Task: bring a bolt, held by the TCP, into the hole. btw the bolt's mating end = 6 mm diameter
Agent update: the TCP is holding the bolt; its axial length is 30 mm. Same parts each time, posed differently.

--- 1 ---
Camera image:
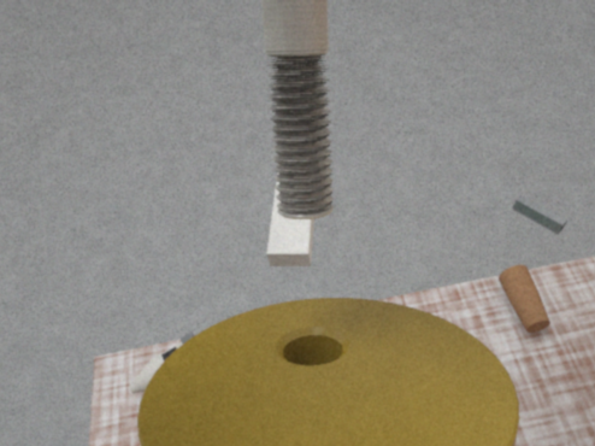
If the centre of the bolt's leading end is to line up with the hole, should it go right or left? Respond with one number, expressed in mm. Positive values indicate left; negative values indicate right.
0.0

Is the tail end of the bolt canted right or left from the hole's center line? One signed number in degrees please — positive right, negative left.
0.0

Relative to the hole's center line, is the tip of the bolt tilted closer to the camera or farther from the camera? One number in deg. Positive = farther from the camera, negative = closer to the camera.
0.0

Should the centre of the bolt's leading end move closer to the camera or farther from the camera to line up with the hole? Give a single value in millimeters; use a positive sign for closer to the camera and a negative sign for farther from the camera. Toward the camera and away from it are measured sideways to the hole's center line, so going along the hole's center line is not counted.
0.0

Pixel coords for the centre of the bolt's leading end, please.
(305, 211)

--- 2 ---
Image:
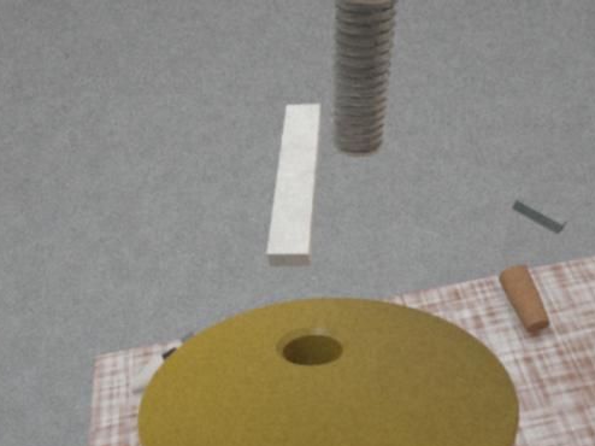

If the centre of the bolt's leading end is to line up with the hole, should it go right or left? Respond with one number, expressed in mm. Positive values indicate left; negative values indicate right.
5.6

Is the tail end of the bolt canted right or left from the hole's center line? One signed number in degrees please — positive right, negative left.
3.0

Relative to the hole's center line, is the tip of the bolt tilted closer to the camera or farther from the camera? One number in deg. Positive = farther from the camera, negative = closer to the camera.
18.5

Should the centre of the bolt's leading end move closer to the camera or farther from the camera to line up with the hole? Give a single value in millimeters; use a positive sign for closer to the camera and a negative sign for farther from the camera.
6.4

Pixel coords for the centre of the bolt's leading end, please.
(356, 144)

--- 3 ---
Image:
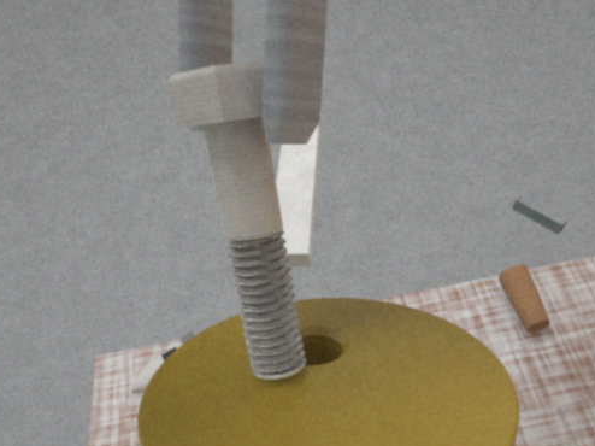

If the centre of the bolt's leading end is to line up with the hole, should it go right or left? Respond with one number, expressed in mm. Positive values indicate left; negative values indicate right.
-3.9

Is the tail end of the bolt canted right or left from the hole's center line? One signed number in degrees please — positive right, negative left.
-5.1

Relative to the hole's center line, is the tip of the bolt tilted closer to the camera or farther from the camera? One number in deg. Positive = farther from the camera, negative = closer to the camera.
-7.0

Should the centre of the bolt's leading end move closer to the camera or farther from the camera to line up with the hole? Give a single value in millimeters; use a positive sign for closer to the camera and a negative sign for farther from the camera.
-4.9

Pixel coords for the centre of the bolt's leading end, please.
(279, 367)

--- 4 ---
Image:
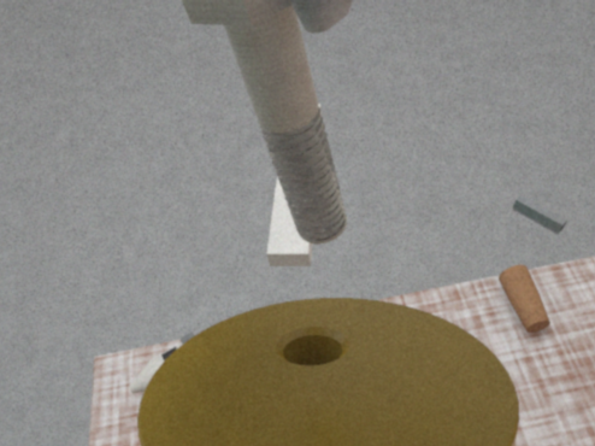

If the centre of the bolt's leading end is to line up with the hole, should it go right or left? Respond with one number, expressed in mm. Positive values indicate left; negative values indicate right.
1.8

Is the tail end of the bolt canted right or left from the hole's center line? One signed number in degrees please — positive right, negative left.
-10.9

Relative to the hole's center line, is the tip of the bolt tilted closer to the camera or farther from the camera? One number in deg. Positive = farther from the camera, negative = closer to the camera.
26.0

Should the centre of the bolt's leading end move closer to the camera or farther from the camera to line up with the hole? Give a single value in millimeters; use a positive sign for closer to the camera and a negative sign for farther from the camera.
4.4

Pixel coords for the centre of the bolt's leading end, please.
(322, 226)

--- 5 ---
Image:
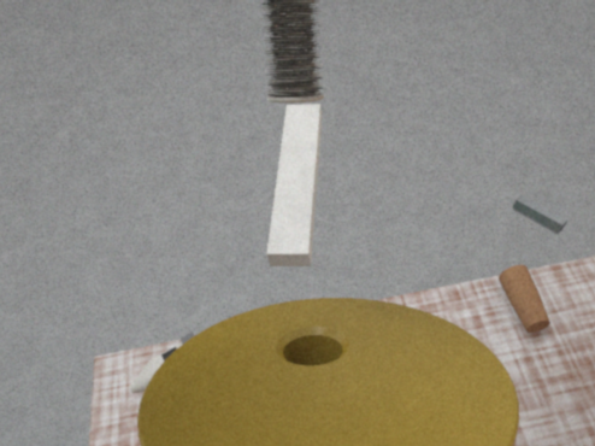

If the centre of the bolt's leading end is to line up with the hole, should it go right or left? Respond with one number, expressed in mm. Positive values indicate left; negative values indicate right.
-0.4

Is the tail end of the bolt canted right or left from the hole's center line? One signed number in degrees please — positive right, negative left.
0.0

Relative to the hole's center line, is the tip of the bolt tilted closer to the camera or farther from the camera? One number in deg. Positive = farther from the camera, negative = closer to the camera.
0.0

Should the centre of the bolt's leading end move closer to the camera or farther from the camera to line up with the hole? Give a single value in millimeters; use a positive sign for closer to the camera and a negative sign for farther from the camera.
3.9

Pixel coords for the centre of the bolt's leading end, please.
(295, 99)

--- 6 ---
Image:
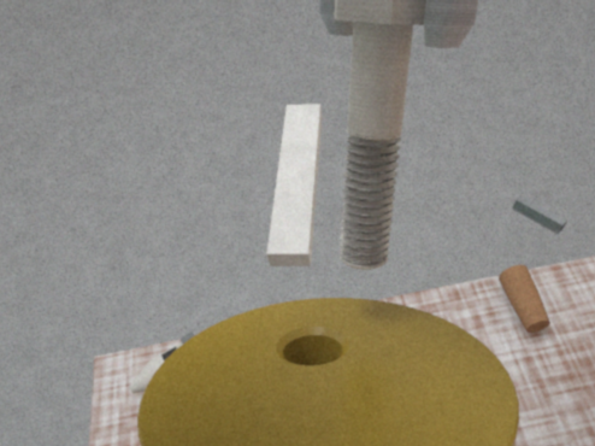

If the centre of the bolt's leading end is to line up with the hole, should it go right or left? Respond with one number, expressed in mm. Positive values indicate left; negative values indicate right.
6.3

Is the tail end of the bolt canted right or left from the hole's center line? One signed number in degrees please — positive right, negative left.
4.4

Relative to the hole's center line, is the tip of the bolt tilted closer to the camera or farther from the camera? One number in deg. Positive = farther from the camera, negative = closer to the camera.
4.2

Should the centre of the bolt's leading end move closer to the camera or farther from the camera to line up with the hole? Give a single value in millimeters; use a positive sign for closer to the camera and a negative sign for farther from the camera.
5.9

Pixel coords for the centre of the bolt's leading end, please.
(363, 258)

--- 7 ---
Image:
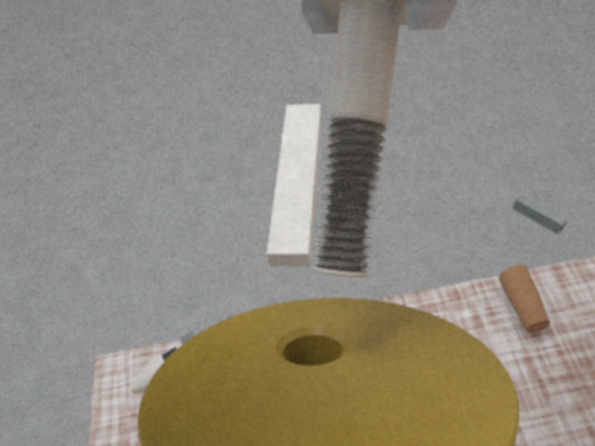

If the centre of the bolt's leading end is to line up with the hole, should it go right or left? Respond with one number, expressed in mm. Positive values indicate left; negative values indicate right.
3.4

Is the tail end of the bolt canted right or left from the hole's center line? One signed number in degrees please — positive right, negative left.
8.5

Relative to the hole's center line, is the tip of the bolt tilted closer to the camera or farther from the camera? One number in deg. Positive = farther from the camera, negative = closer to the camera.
-17.1

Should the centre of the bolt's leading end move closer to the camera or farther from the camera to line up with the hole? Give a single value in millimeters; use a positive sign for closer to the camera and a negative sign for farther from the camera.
-3.5

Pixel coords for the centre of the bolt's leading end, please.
(340, 272)
